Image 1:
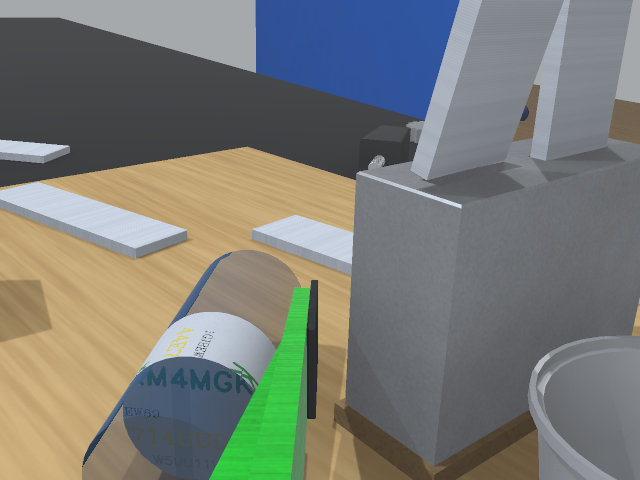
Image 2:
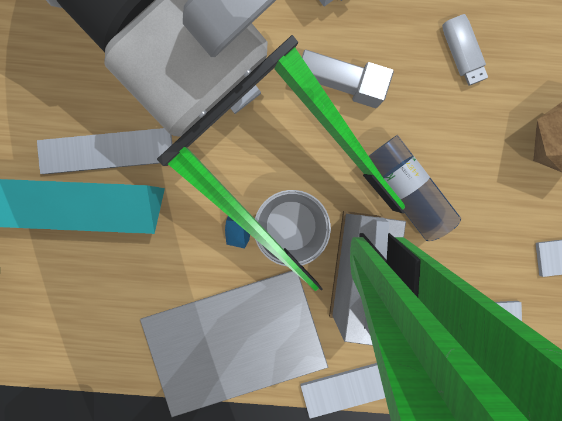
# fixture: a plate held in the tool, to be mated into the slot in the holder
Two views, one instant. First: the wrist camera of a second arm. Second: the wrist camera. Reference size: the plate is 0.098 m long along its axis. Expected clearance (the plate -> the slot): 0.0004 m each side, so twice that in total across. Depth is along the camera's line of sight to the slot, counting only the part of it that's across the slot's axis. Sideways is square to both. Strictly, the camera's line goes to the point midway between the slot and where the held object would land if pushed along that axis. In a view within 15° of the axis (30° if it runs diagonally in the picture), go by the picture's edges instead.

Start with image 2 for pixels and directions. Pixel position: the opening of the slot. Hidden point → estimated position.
x=378, y=249
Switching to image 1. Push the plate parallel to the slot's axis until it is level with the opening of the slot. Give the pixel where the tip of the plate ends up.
x=458, y=179
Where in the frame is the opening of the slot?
x=473, y=172
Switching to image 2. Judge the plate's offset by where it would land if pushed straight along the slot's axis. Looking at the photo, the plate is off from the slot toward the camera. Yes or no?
Yes
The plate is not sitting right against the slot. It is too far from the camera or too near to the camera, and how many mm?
Too near to the camera, by 3.2 mm.
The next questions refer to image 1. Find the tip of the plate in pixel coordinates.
x=460, y=165
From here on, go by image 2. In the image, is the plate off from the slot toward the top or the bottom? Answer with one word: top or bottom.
top
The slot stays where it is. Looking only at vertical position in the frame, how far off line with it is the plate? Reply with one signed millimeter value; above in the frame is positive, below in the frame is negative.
+6.0 mm
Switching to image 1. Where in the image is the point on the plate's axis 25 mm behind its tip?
x=503, y=35
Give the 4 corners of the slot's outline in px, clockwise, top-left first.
x=420, y=179, x=503, y=161, x=522, y=166, x=439, y=185
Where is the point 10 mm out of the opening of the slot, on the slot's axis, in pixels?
x=479, y=122
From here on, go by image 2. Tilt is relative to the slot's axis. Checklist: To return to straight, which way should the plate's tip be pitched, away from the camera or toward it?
The tip should be pitched 13.2° toward the camera.
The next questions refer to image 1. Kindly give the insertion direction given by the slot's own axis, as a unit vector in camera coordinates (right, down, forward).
[-0.03, 0.93, 0.36]
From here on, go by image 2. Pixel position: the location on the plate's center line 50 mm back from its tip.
x=379, y=246
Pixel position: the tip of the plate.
x=378, y=238
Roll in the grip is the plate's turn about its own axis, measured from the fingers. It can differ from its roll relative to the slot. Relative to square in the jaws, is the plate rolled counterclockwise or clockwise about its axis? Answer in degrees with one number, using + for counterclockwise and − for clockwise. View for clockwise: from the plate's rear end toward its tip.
-3.7
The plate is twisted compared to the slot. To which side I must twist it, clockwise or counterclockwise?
Clockwise
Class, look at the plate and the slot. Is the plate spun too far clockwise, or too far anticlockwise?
anticlockwise
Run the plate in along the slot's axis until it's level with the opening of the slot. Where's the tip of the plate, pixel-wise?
x=377, y=238
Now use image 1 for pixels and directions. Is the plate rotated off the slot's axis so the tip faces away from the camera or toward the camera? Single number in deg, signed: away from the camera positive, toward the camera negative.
7.8
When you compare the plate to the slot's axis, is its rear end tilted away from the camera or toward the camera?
toward
